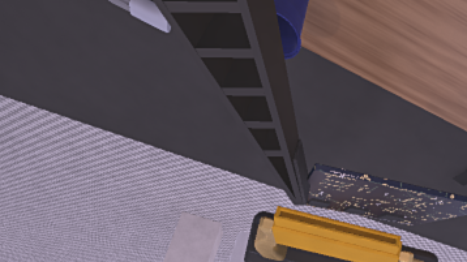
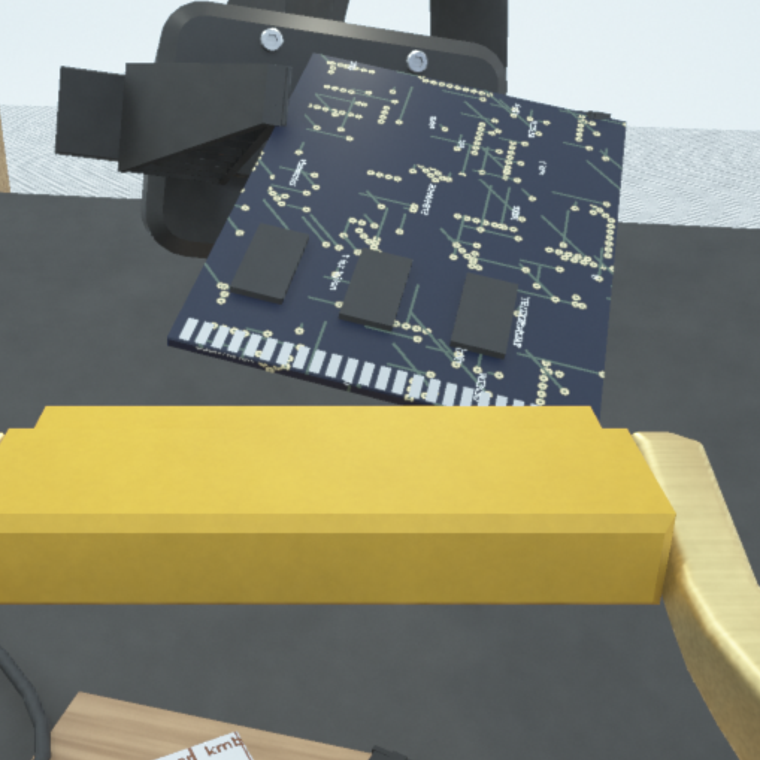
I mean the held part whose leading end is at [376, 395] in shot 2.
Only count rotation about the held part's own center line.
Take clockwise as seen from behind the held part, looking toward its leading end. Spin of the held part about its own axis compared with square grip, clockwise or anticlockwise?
Clockwise

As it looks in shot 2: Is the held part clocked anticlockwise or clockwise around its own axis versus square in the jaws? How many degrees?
Anticlockwise, 7°
